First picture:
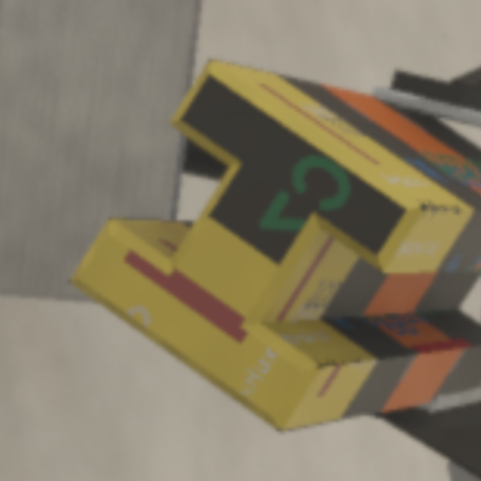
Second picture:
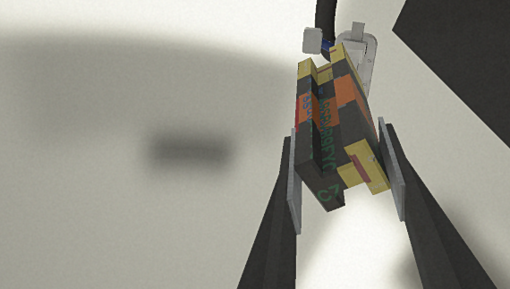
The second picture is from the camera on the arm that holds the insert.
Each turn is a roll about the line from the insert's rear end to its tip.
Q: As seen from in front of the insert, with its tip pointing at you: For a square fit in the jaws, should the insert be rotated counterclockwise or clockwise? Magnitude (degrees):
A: 19° counterclockwise
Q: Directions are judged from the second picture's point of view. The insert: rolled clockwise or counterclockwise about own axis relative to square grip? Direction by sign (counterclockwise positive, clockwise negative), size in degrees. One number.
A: +19
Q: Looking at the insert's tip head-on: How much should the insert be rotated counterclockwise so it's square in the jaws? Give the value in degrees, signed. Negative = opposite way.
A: +19
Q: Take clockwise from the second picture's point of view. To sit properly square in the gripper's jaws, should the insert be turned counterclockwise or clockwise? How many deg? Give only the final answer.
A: 19° clockwise
